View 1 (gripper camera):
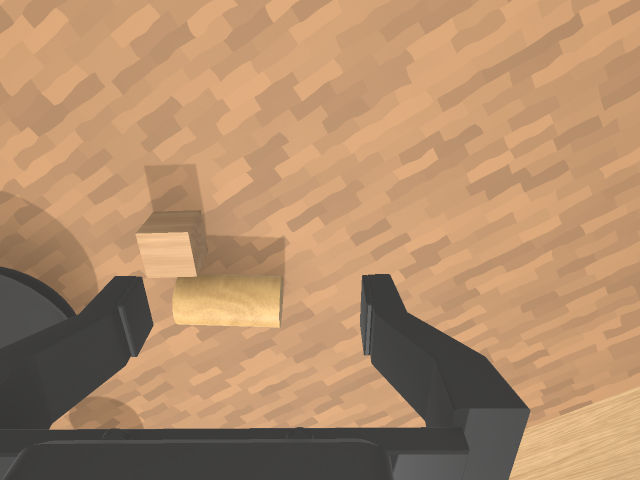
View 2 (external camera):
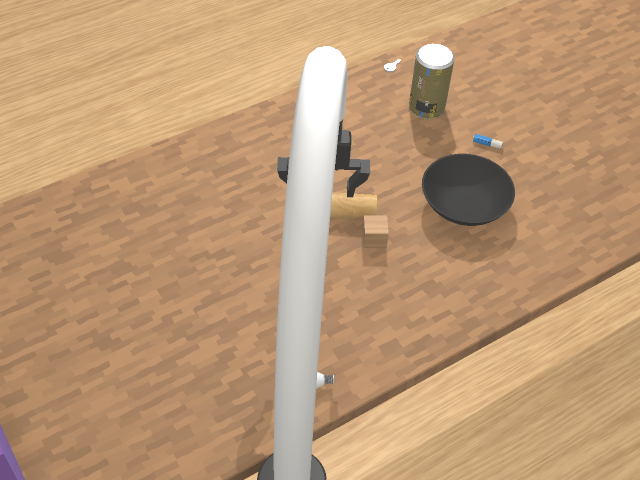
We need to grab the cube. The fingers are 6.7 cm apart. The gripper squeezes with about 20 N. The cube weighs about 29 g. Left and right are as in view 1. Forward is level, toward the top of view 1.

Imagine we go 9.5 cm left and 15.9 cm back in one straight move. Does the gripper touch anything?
No.
